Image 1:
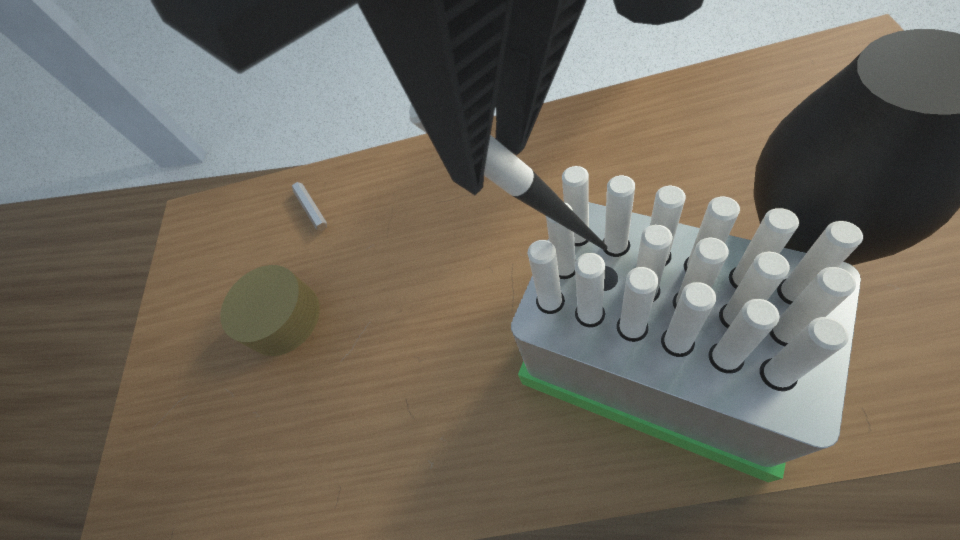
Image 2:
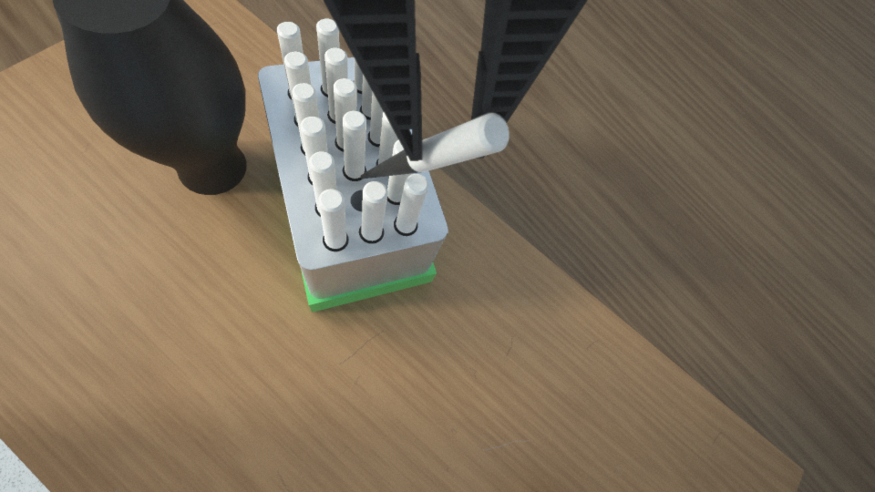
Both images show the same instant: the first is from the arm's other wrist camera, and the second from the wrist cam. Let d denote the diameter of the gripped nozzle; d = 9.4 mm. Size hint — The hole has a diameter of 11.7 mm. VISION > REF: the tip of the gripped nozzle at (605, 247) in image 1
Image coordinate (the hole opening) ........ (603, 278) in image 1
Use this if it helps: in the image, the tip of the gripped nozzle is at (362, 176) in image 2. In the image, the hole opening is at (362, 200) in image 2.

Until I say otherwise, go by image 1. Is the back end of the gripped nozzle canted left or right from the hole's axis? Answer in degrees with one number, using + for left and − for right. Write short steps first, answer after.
Tip at (605, 247)
50 mm back along its center line: (525, 185)
If it were straight, that would be at (610, 154)
The difference has a component of 84.1 px left
At about 3.57 px/mm, that's 84.1 / 3.57 = 23.6 mm
Its back end leans asin(23.6 / 50) = 28° that way, so its tip points right
Final answer: 28
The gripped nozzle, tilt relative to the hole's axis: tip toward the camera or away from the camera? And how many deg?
8° away
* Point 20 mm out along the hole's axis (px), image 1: (604, 253)
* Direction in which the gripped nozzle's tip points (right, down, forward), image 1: [0.65, 0.33, 0.68]
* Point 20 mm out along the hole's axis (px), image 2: (363, 179)
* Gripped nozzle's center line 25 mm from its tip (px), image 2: (385, 168)
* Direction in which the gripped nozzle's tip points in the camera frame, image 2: [-0.50, -0.02, 0.86]
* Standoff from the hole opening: 22.9 mm
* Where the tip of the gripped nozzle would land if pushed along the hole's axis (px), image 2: (361, 201)
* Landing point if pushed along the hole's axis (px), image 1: (603, 276)
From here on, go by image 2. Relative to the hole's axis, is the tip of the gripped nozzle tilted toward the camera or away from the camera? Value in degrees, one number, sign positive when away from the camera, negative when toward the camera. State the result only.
21
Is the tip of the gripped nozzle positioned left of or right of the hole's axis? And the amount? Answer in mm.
0.6 mm left
